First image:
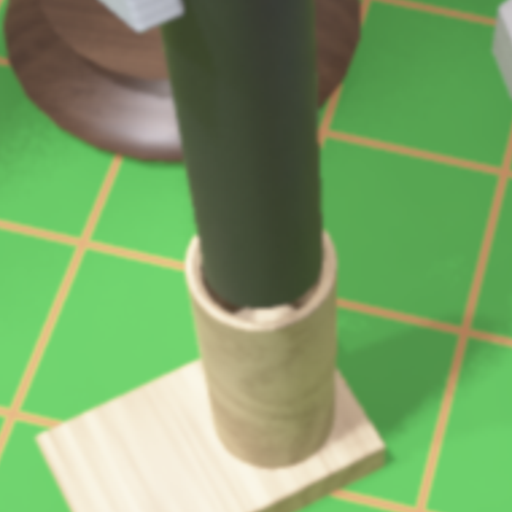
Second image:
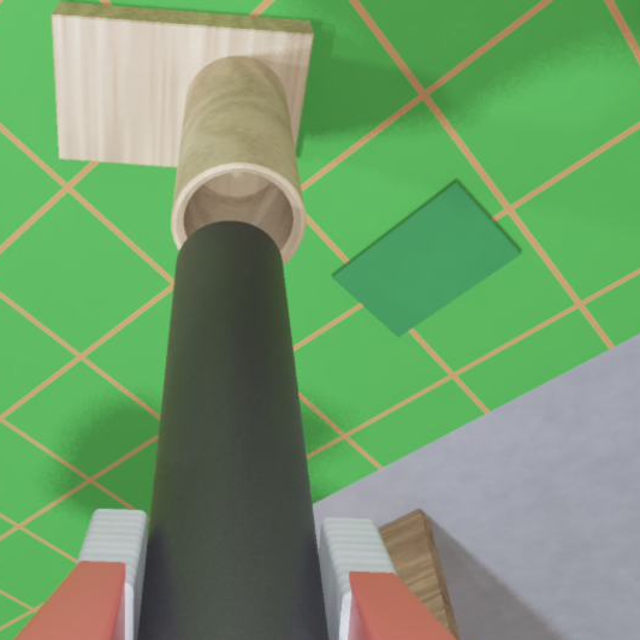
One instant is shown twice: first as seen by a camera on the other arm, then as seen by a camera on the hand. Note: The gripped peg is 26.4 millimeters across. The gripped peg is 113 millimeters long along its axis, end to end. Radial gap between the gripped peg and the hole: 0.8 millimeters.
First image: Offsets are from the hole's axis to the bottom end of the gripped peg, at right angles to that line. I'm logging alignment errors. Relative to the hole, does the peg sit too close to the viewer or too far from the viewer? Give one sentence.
It sits too close to the viewer.
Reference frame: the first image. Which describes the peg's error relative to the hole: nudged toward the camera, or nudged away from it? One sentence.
It's nudged toward the camera.
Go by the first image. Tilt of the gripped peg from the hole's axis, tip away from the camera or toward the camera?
Toward
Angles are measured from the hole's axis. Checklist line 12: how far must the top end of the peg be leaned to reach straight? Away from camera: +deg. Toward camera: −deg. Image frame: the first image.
-2°
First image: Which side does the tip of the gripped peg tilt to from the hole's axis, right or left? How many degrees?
Right, 1°
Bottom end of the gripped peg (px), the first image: (263, 258)
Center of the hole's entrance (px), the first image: (261, 263)
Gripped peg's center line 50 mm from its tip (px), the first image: (246, 105)
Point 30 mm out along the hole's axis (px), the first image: (255, 186)
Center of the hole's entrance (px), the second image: (238, 226)
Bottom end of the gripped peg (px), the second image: (229, 268)
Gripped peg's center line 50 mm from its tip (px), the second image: (230, 402)
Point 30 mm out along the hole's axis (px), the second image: (239, 294)
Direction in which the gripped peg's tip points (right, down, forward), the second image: [0.03, -0.60, 0.80]
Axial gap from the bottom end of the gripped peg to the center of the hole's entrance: 11 mm
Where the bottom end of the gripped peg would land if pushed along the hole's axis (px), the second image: (229, 244)
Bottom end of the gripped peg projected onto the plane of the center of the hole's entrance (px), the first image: (265, 285)
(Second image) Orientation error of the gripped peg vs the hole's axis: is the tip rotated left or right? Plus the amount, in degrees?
0°
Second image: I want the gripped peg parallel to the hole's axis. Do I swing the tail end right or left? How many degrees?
0°
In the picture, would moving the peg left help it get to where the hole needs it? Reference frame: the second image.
No
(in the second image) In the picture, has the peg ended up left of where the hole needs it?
Yes
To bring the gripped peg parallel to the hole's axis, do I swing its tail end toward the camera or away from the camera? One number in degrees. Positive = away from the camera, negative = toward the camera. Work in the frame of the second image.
2
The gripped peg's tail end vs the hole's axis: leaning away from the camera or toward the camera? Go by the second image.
Toward
